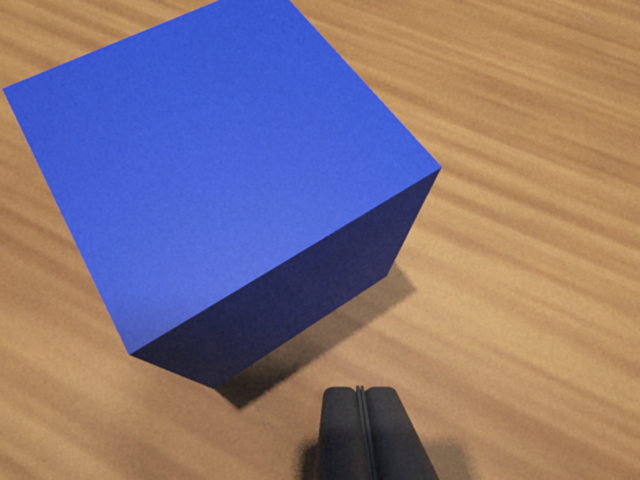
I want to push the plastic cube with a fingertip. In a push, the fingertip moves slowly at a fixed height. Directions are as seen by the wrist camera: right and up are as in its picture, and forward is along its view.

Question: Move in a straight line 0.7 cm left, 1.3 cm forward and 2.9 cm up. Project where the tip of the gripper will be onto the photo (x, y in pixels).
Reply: (322, 258)

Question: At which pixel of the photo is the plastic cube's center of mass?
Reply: (239, 204)

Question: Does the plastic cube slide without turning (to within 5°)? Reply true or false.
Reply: false
